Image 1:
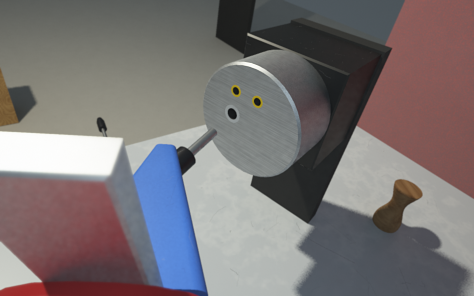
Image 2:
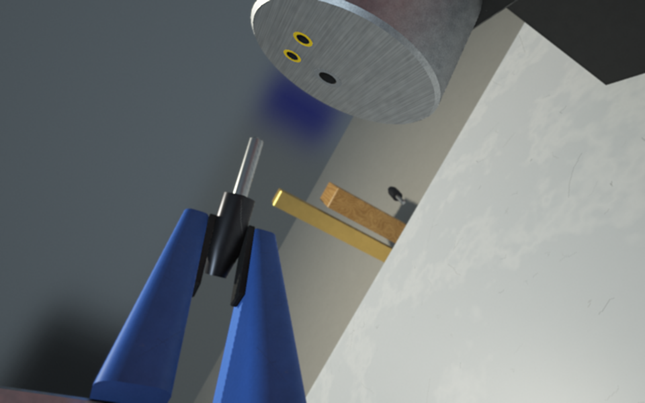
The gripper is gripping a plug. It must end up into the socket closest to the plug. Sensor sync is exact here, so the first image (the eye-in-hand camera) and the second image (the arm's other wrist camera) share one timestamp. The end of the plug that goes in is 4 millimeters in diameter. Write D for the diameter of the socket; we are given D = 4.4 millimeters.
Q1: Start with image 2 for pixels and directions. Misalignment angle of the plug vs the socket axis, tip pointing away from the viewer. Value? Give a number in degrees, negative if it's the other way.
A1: 5
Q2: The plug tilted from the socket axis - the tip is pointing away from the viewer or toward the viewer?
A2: away
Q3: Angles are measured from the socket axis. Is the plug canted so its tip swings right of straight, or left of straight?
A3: Left
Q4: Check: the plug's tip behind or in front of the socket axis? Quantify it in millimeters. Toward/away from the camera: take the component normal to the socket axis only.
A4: in front, 2.3 mm
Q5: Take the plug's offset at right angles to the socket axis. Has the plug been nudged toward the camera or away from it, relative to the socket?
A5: Toward it
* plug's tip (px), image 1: (214, 131)
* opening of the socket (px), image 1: (257, 101)
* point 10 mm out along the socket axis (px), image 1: (245, 108)
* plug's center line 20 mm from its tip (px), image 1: (183, 158)
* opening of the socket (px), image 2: (302, 39)
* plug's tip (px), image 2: (257, 138)
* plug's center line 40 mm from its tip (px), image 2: (215, 275)
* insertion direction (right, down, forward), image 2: [0.43, -0.89, 0.16]
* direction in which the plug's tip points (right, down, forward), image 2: [0.25, -0.95, 0.21]
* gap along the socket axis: 34.7 mm
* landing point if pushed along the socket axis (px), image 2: (309, 39)
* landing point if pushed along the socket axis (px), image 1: (260, 106)
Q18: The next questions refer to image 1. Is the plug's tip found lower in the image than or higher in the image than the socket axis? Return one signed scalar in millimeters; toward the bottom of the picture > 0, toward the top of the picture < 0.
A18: 2.8
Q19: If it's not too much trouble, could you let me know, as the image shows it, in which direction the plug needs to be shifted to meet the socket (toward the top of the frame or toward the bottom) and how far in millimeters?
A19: Toward the top of the frame, 2.8 mm
